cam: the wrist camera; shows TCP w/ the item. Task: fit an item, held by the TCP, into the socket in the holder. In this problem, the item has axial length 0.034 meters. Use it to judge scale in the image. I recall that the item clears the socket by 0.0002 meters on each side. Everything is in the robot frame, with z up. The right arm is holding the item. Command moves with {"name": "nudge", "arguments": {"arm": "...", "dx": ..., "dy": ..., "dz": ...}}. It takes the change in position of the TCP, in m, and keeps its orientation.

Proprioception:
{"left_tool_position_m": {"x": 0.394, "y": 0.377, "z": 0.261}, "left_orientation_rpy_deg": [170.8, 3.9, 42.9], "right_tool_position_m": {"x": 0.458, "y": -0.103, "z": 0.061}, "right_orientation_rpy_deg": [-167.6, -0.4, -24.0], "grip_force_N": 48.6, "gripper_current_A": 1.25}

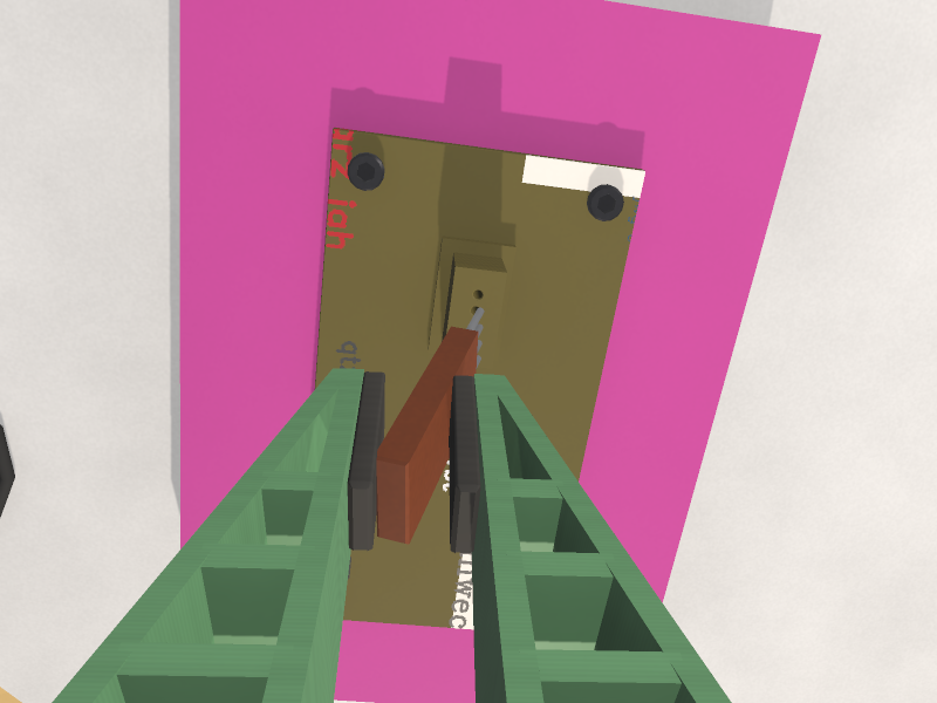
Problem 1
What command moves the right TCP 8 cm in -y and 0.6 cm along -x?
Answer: {"name": "nudge", "arguments": {"arm": "right", "dx": -0.006, "dy": -0.080, "dz": 0.000}}
